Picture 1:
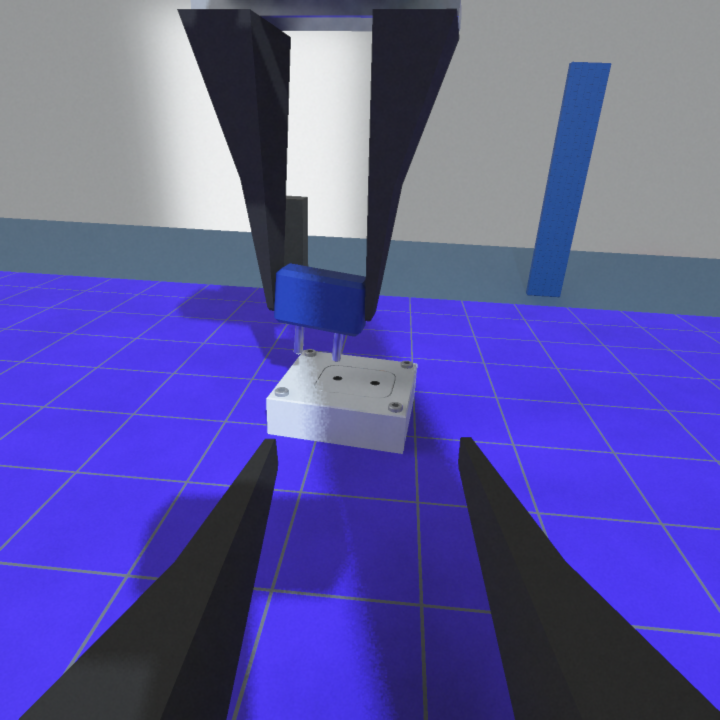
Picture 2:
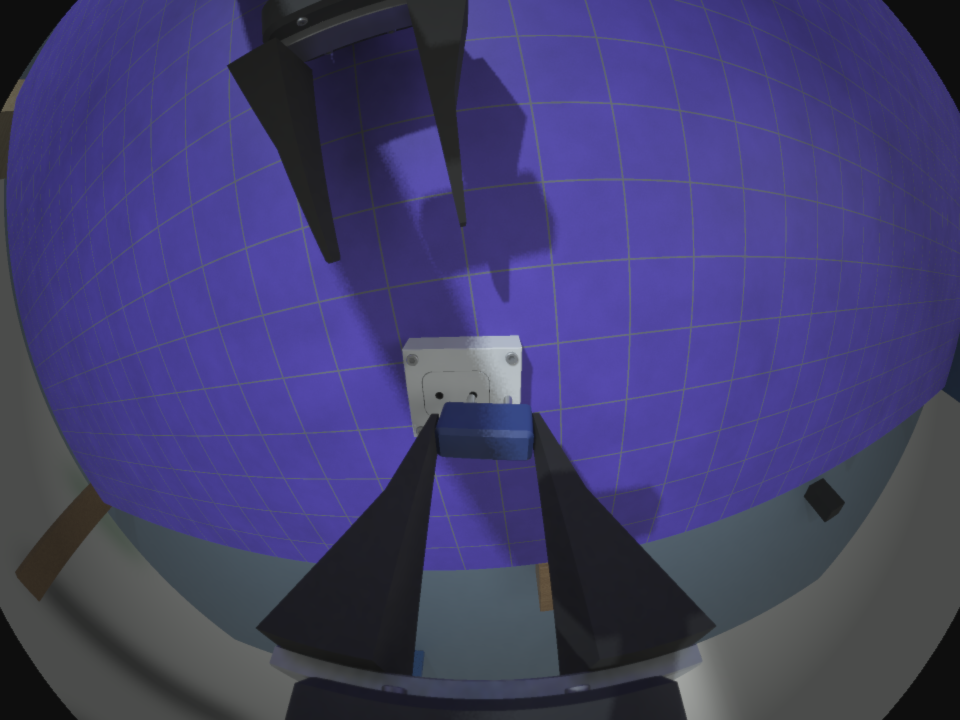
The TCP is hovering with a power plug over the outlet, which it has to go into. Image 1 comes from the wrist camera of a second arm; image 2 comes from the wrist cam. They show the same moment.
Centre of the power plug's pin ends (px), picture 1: [316, 356]
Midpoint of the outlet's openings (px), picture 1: [356, 380]
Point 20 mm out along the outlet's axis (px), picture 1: [357, 343]
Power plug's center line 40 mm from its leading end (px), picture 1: [324, 275]
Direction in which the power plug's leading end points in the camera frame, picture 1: [-0.12, 0.90, 0.41]
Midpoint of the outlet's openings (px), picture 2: [456, 395]
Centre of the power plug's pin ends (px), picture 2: [489, 398]
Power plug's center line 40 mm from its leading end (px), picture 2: [483, 446]
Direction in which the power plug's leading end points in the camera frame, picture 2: [0.09, -0.41, 0.91]
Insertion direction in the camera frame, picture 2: [0.01, -0.39, 0.92]
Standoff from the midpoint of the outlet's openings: 13 mm
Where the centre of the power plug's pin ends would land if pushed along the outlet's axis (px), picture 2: [489, 386]
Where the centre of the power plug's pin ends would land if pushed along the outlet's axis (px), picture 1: [316, 380]

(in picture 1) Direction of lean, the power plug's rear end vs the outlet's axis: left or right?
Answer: Right

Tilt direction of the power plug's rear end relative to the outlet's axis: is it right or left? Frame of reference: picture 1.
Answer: Right

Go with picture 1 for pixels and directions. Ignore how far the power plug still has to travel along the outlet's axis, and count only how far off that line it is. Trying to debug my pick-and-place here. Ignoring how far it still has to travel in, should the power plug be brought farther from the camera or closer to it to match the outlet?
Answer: Farther

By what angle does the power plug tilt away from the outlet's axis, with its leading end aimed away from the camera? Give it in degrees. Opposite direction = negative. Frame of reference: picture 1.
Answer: 0

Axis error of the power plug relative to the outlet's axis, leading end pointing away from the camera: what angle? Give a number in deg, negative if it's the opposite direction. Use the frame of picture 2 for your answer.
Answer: -1

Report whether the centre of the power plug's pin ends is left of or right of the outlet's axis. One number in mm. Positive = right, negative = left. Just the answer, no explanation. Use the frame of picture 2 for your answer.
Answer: +18

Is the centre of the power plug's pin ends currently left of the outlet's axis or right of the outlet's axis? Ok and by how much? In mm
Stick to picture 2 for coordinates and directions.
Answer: Right, 18 mm
